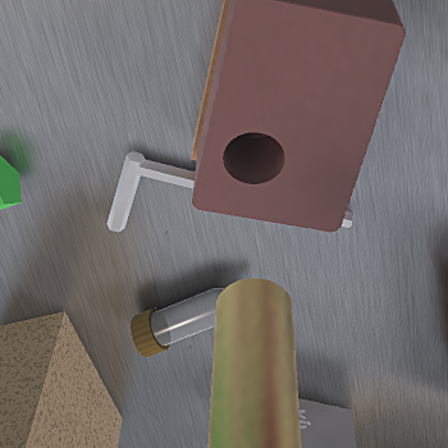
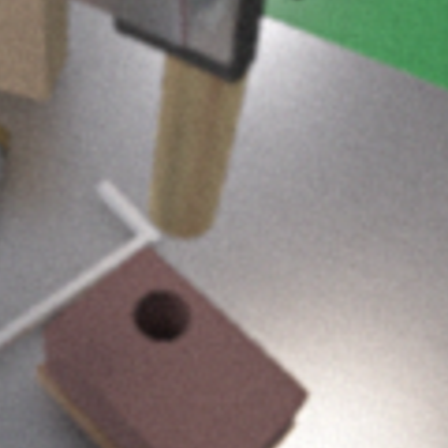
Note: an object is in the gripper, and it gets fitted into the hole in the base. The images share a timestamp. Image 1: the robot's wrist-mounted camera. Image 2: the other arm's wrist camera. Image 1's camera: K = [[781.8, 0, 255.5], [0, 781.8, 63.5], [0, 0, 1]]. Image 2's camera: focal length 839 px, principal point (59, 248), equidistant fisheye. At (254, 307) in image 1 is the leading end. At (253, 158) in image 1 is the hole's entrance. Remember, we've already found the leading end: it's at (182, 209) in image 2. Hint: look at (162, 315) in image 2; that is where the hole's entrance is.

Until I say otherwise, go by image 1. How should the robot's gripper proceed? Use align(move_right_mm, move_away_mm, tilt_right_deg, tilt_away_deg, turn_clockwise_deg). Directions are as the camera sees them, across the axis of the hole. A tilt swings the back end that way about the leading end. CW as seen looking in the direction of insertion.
align(0.0, 0.1, 0, 0, 0)
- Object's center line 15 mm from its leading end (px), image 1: (254, 367)
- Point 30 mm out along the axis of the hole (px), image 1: (254, 233)
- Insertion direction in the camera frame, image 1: [0.00, -0.46, 0.89]
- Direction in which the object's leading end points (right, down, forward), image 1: [-0.01, -0.46, 0.89]
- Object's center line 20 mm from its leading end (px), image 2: (192, 154)
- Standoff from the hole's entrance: 53 mm
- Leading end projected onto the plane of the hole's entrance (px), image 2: (162, 316)
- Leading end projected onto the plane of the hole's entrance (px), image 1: (253, 158)
